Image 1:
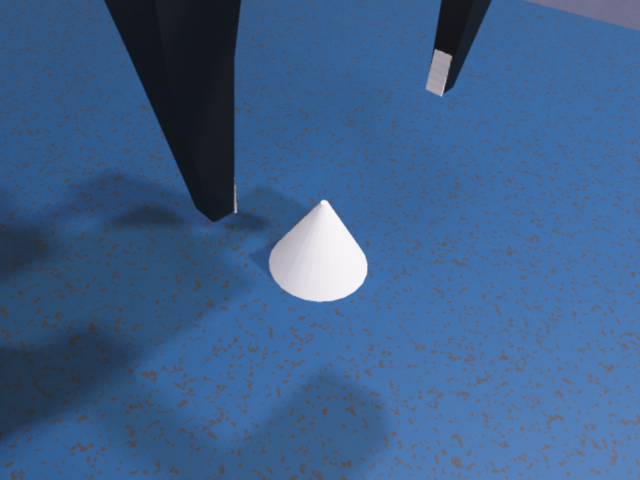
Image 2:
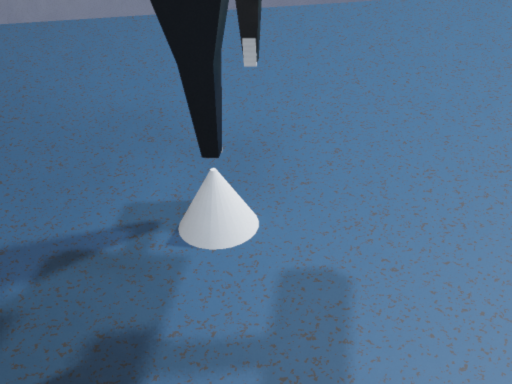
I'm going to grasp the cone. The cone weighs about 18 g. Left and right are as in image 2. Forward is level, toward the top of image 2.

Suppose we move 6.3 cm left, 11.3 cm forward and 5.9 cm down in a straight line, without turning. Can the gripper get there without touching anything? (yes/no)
yes
